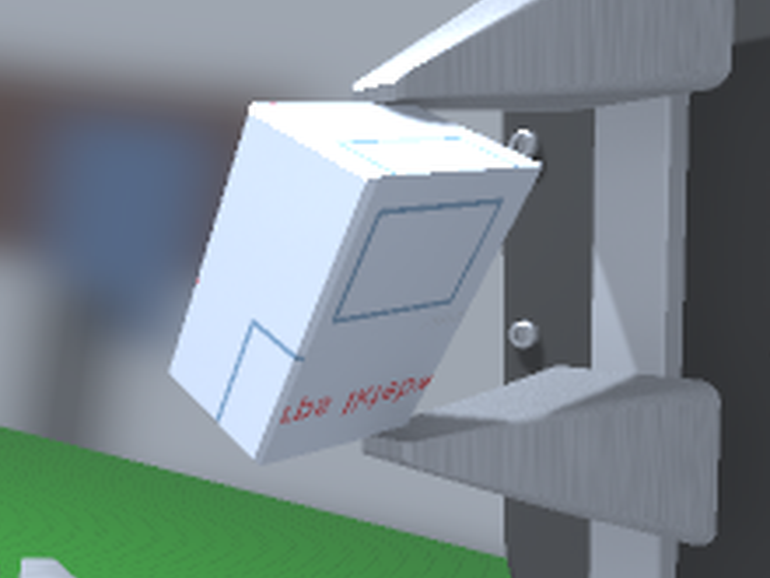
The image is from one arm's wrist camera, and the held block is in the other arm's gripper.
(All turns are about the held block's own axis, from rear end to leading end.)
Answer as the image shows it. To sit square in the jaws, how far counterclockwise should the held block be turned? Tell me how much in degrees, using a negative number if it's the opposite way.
29
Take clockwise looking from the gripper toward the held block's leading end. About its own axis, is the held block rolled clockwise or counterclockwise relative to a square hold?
Counterclockwise
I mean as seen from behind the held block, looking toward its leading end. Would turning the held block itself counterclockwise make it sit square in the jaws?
No
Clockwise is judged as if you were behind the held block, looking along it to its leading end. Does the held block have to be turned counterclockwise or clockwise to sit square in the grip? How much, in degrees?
Clockwise, 29 deg
